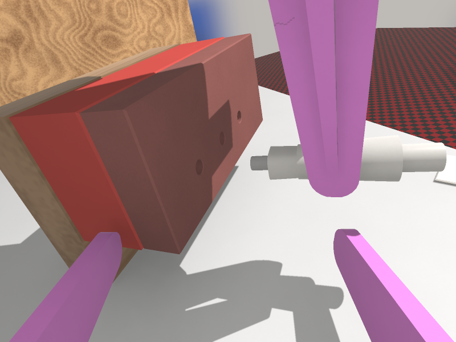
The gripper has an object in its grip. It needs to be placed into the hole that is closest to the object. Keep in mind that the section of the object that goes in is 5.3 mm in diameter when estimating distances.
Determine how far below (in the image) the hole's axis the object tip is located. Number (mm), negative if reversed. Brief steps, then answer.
Tip at (251, 163), hole at (199, 167)
Gap along the axis ≈ 20.5 mm
Pushed straight in, it lands at (202, 162)
Its miss has a component of 4.5 px up in the image
Scale that way ≈ 2.52 px/mm
Offset = 4.5 / 2.52 = 1.8 mm
So: -1.8

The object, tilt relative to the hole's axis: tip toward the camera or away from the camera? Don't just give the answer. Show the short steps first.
If it were straight, the object would be seen about 72° from end-on
It's seen about 76° from end-on
Its back end leans 76 - 72 = 4° away from the camera, so its tip points toward the camera
So: Toward

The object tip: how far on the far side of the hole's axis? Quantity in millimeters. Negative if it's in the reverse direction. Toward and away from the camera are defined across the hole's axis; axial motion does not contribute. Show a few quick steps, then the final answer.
Tip at (251, 163), hole at (199, 167)
Gap along the axis ≈ 20.5 mm
Pushed straight in, it lands at (202, 162)
Its miss has a component of 3.1 px away from the camera
Scale that way ≈ 1.2 px/mm
Offset = 3.1 / 1.2 = 2.6 mm
So: 2.6

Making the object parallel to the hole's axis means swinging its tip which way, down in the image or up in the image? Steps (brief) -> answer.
Tip at (251, 163)
50 mm back along its center line: (406, 158)
If it were straight, that would be at (409, 165)
The difference has a component of 7.5 px up in the image
At about 3.24 px/mm, that's 7.5 / 3.24 = 2.3 mm
Its back end leans asin(2.3 / 50) = 3° that way, so its tip points down in the image
So: Up
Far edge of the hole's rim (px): (203, 167)
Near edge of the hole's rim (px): (195, 167)
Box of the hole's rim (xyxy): [196, 159, 203, 174]
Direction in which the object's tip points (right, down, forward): [-0.94, 0.02, 0.33]
